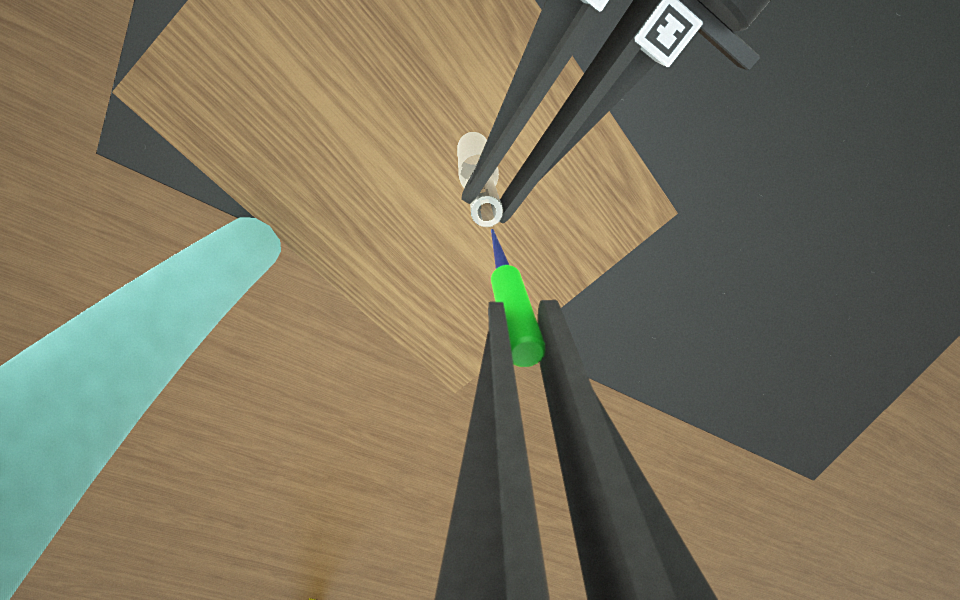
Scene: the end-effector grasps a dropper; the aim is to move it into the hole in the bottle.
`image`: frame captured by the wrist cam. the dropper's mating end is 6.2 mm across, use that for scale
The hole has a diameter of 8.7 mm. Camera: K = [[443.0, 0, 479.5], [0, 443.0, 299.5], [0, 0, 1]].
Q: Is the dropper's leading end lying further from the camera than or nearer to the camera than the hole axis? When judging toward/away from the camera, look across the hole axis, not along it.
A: Further

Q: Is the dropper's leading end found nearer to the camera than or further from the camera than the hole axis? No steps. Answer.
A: Further

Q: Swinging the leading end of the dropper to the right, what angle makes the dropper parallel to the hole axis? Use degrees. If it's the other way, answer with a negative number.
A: 1

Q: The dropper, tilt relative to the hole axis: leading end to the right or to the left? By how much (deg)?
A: Left, 1°

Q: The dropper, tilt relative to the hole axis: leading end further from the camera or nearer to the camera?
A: Nearer

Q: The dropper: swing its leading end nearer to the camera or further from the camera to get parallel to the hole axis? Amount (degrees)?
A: Further, 3°

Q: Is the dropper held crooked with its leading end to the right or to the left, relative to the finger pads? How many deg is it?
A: Left, 3°

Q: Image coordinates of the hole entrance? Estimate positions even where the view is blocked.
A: (486, 212)

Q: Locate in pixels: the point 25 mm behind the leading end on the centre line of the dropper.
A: (499, 254)

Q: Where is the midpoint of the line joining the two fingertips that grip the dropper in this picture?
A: (519, 318)

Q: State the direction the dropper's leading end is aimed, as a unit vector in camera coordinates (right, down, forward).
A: [-0.08, -0.52, 0.85]

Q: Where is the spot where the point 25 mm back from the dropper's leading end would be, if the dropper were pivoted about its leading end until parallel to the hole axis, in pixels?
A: (497, 252)

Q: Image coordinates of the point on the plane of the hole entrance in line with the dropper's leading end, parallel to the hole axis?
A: (490, 221)
